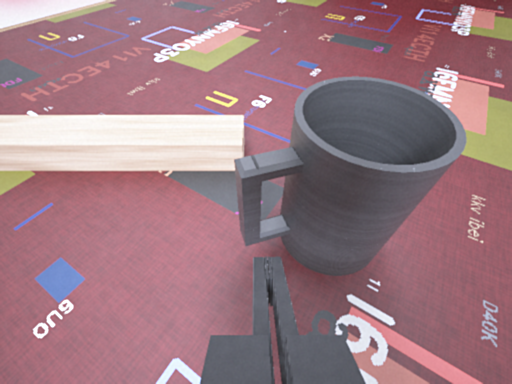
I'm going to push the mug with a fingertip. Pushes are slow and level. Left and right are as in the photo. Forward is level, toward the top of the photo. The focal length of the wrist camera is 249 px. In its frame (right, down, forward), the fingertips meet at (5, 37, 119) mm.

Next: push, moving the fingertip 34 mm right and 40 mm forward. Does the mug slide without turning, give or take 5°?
Yes.

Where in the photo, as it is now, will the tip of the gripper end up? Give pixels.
(323, 203)

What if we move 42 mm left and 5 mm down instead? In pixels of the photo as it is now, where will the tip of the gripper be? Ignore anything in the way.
(180, 272)
